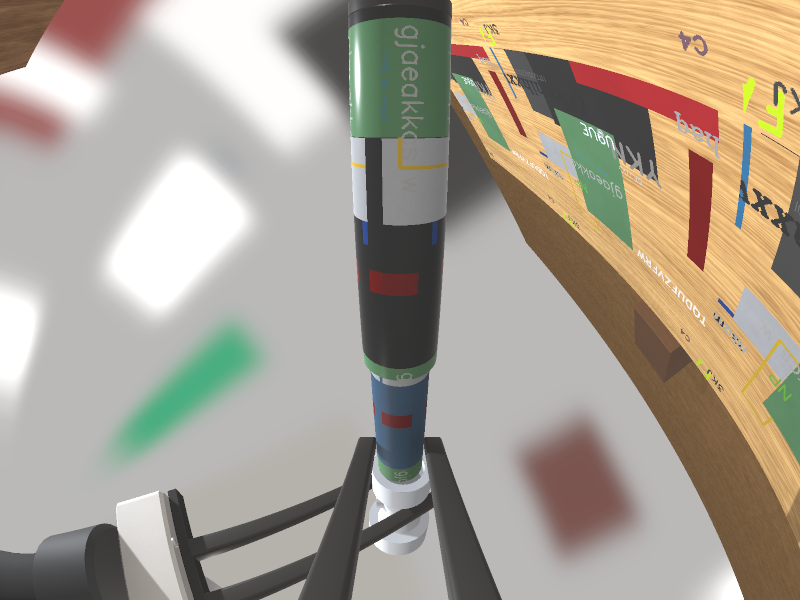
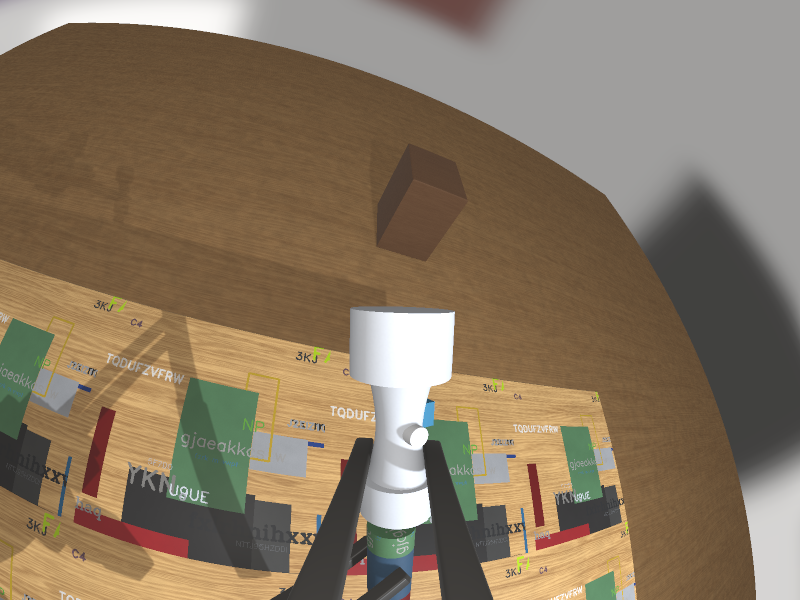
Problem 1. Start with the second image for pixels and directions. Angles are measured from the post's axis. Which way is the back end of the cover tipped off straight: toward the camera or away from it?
The back end is tipped toward the camera.
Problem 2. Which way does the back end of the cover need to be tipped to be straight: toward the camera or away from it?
The back end needs to be tipped away from the camera.
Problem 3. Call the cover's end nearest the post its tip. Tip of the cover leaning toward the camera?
No
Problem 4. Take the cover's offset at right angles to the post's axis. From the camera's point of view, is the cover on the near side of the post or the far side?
The far side.
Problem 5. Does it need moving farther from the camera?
No.
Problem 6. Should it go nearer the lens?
Yes
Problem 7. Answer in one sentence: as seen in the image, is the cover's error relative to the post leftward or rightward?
Its error is rightward.
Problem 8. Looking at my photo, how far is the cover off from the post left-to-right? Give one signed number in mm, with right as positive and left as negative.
+1.5 mm
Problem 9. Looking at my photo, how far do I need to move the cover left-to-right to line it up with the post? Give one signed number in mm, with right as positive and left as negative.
-1.5 mm
